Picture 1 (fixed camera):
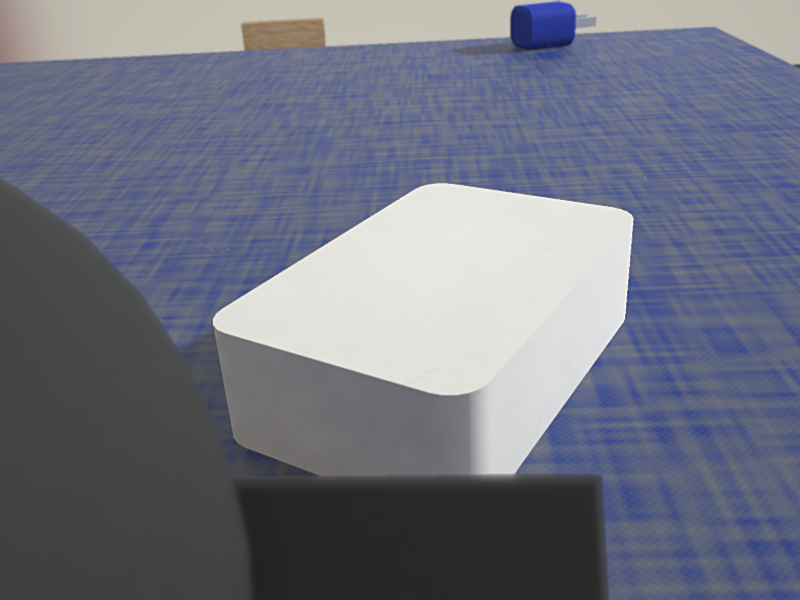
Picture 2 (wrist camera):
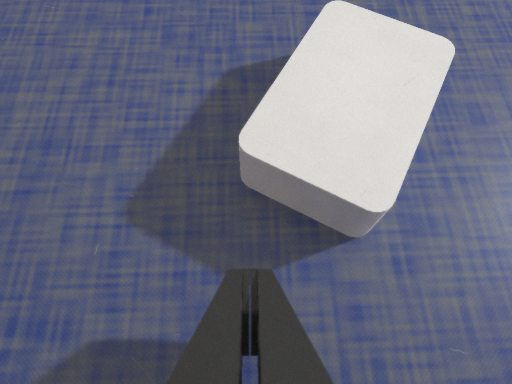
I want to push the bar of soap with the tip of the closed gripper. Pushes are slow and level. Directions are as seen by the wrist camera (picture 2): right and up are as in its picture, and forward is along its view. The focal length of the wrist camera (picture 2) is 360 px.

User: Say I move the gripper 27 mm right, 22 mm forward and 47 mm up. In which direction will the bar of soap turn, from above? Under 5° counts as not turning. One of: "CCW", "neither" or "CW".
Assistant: neither

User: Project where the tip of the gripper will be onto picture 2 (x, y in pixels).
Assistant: (322, 152)

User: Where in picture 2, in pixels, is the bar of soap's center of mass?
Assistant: (346, 111)

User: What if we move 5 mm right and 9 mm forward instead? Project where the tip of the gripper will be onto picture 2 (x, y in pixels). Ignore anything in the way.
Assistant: (264, 281)
